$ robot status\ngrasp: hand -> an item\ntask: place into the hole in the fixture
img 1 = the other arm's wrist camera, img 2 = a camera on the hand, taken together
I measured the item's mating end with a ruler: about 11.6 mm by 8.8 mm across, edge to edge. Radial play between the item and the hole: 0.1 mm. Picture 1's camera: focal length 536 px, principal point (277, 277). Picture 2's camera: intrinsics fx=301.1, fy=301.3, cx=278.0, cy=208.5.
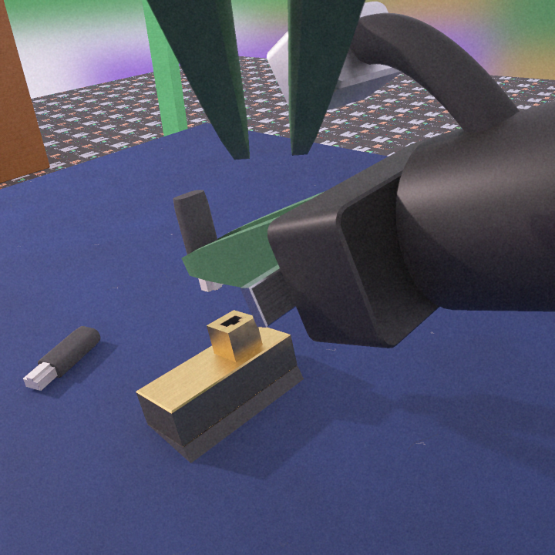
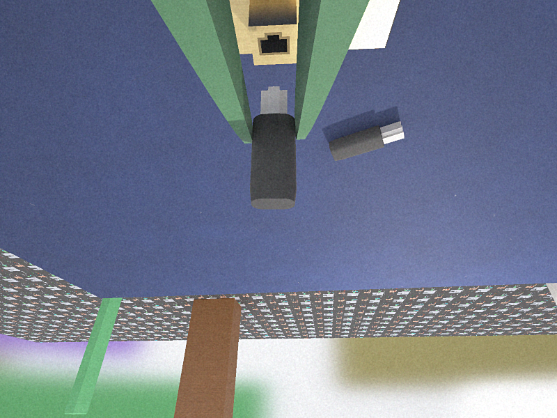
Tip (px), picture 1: (213, 287)
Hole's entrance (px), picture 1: (231, 321)
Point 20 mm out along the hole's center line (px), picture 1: (222, 289)
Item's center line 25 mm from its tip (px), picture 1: (202, 246)
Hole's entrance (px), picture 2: (274, 46)
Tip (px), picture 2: (274, 95)
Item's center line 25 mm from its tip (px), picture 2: (273, 140)
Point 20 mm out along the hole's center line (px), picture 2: (273, 79)
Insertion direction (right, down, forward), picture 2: [0.00, -0.93, 0.37]
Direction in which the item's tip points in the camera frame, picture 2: [0.01, -0.93, 0.37]
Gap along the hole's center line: 19.6 mm
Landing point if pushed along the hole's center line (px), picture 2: (274, 63)
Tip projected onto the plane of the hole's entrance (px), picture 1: (221, 317)
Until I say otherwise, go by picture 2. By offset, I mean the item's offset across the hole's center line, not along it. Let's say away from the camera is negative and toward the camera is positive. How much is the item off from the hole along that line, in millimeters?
-9.5 mm
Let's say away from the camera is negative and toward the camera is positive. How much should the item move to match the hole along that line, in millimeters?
+9.5 mm
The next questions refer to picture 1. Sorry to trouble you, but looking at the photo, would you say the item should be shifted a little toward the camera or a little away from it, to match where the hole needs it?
toward
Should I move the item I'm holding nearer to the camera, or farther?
I should move it nearer.
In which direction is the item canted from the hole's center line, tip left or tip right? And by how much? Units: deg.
0°
